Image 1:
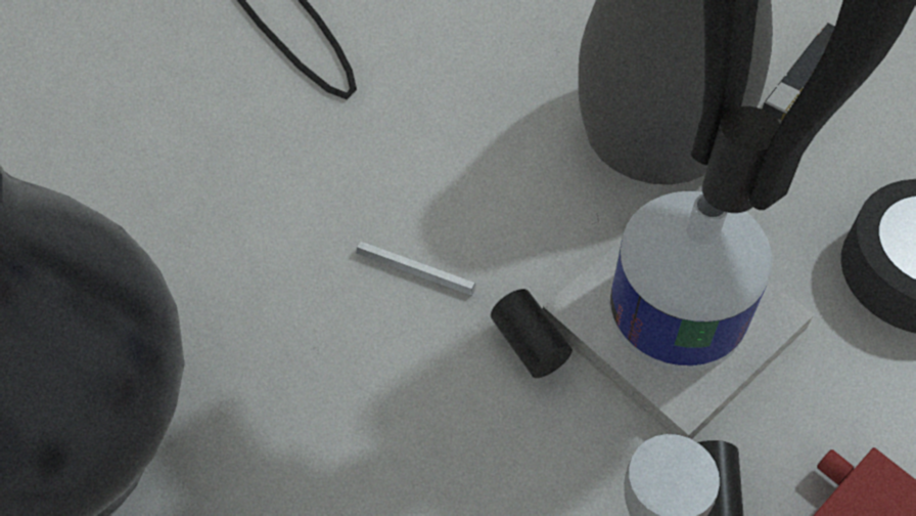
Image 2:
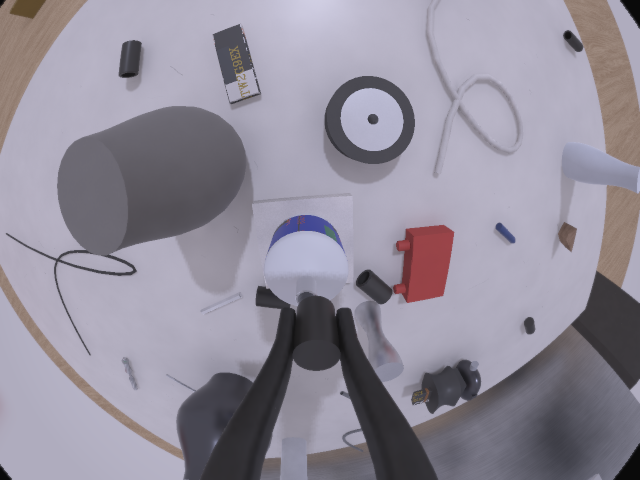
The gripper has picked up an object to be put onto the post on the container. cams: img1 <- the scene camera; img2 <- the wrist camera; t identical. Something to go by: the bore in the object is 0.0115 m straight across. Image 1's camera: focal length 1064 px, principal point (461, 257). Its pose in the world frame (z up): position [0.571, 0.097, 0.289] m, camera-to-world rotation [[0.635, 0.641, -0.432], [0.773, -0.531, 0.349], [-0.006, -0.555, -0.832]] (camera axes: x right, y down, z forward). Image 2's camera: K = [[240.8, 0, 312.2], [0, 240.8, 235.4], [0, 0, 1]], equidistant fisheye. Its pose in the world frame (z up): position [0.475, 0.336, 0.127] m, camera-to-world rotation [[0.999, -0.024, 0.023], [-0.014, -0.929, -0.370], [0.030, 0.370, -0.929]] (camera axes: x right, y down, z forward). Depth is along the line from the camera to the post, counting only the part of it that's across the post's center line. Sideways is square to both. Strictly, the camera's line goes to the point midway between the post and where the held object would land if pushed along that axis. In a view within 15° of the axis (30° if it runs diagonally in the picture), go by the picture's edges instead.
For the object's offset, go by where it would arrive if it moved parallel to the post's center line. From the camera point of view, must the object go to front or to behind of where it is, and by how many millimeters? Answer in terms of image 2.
To behind, 0.8 mm

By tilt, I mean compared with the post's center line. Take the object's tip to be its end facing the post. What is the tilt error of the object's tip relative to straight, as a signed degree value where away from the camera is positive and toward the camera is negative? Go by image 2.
+3°

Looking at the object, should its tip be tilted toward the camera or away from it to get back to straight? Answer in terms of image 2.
toward

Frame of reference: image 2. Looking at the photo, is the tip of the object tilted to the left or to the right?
To the right.

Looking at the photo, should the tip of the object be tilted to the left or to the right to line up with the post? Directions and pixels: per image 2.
To the left.
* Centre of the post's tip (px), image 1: (711, 205)
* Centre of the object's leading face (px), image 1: (730, 192)
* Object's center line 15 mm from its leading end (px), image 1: (741, 156)
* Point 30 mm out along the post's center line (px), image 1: (732, 139)
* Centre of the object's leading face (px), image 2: (315, 311)
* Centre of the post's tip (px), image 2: (306, 299)
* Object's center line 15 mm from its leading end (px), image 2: (316, 334)
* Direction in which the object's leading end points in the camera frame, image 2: [0.00, -0.33, 0.95]
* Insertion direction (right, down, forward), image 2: [-0.03, -0.37, 0.93]
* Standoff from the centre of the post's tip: 9.7 mm
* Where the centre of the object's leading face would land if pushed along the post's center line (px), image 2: (314, 297)
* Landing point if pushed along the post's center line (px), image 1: (723, 212)
